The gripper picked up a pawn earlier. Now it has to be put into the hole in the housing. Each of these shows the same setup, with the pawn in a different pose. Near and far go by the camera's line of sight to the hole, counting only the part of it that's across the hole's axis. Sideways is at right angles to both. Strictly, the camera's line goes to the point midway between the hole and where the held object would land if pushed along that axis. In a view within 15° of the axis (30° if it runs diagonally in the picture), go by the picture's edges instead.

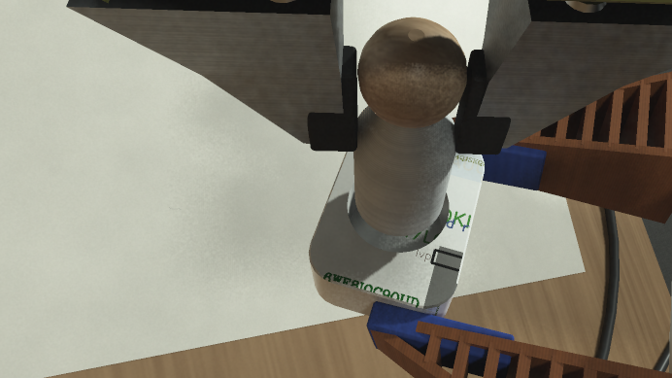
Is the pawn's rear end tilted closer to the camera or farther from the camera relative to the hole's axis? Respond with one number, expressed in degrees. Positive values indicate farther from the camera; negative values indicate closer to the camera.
0

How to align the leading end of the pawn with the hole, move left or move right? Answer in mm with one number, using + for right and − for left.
0.0

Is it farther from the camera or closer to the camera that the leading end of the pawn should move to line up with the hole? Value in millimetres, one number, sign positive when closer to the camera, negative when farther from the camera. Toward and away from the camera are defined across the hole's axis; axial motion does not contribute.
0.0
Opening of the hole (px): (398, 204)
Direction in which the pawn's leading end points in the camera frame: [-0.05, 0.53, 0.85]

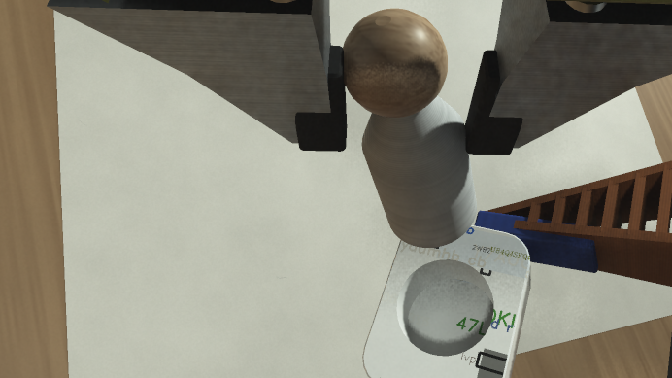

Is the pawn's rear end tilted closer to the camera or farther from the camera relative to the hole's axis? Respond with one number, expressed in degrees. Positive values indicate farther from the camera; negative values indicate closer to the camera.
8

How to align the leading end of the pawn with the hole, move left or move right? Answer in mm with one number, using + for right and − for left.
-5.7

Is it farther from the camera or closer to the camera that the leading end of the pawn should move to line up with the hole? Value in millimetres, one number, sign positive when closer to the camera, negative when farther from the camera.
14.3
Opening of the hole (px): (444, 305)
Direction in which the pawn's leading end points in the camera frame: [0.19, 0.64, 0.75]

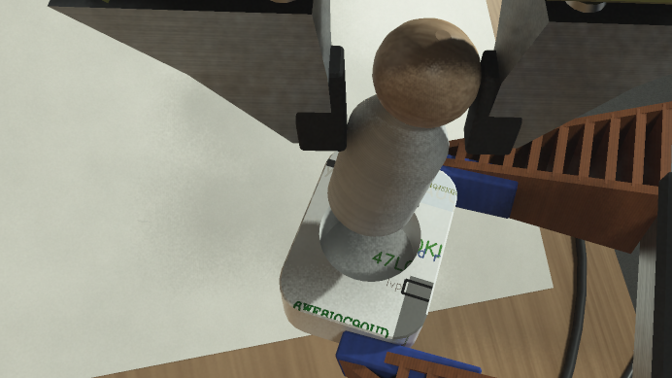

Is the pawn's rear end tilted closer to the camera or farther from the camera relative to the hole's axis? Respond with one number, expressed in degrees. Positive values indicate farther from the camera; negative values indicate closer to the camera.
2

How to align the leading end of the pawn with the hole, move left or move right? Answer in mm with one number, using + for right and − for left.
1.0

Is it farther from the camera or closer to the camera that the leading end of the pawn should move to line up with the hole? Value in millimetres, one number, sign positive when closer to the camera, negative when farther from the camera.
5.1
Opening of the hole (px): (370, 232)
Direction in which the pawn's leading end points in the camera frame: [-0.25, 0.53, 0.81]

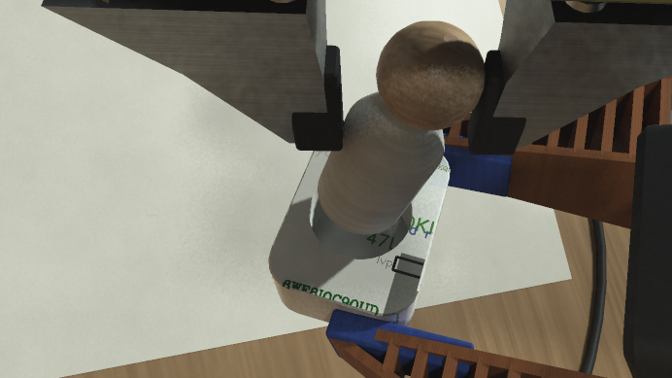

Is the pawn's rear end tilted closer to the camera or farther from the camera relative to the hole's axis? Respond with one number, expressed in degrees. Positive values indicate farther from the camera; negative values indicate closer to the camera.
-1

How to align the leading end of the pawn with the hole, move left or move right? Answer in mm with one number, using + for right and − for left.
-0.1

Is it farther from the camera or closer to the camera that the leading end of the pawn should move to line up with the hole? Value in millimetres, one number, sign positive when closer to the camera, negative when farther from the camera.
1.7
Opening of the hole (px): (361, 210)
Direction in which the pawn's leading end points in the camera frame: [-0.31, 0.51, 0.80]

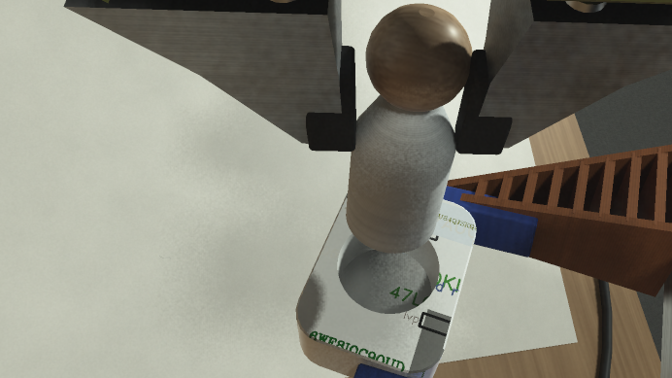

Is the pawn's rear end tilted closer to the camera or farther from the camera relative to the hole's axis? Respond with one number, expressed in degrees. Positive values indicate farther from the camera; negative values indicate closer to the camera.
7

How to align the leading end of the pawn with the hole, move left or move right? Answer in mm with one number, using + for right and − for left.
1.0

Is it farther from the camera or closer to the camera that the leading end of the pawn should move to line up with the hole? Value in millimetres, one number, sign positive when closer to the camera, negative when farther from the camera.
5.7
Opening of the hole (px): (388, 264)
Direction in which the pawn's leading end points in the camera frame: [-0.12, 0.69, 0.71]

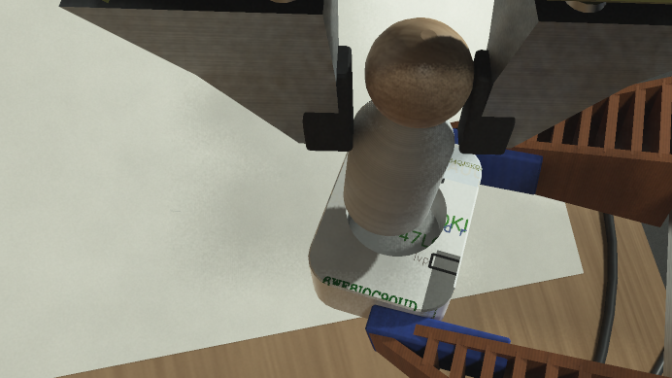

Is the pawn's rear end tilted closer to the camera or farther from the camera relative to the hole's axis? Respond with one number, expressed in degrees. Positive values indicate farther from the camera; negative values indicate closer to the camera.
1

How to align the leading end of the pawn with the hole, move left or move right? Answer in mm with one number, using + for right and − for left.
2.5

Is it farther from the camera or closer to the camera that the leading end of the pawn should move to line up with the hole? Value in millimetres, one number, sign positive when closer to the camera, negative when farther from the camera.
-0.2
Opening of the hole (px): (396, 209)
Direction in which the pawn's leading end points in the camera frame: [-0.13, 0.53, 0.84]

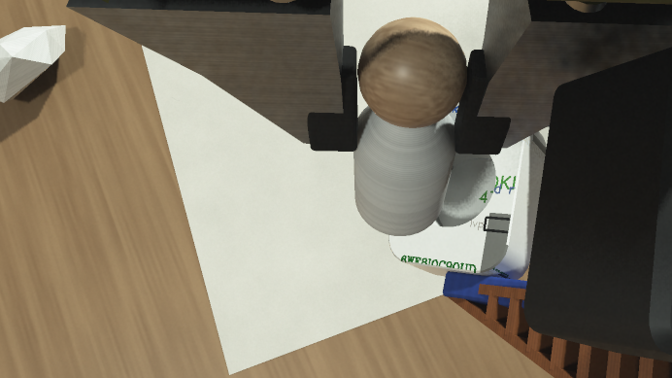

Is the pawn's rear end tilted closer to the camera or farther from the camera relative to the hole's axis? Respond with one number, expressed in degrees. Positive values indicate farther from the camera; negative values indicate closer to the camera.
-22

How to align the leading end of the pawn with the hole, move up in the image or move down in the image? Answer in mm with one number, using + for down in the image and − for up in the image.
-10.6
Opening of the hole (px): (452, 182)
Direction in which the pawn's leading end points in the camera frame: [-0.05, 0.53, 0.85]

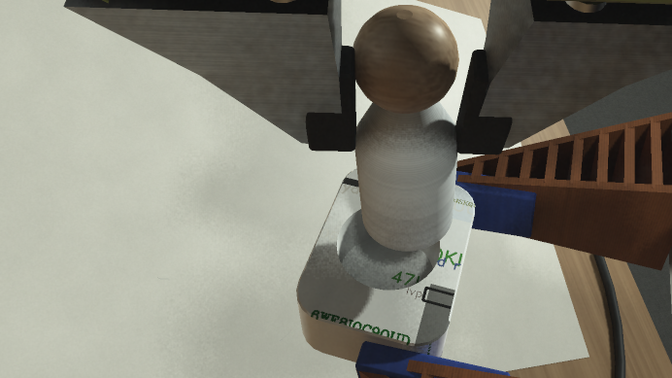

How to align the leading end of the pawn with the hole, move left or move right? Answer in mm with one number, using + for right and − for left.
-4.0

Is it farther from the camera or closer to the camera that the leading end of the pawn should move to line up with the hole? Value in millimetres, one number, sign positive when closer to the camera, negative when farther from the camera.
2.9
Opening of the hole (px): (388, 243)
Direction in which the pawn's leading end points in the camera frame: [0.02, 0.67, 0.74]
